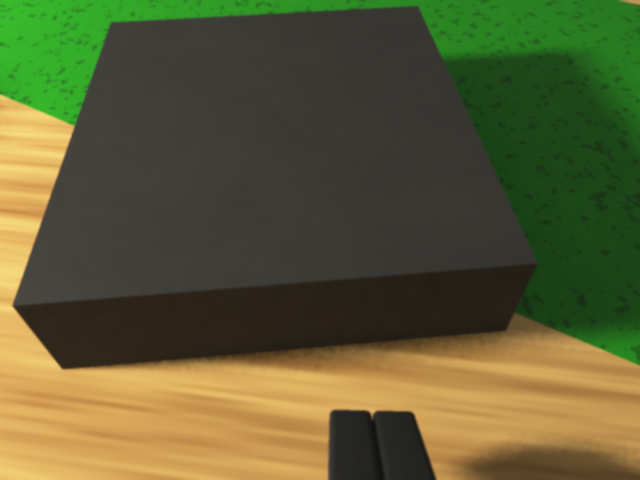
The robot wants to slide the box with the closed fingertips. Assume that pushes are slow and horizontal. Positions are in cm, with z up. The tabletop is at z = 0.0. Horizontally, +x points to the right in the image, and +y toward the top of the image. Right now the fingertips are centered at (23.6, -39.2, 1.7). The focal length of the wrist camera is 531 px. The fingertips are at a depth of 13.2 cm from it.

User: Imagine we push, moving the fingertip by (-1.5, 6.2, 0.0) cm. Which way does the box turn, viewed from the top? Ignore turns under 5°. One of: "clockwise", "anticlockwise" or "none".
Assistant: none

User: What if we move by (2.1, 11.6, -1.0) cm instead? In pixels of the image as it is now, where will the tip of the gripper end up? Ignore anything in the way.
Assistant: (404, 159)
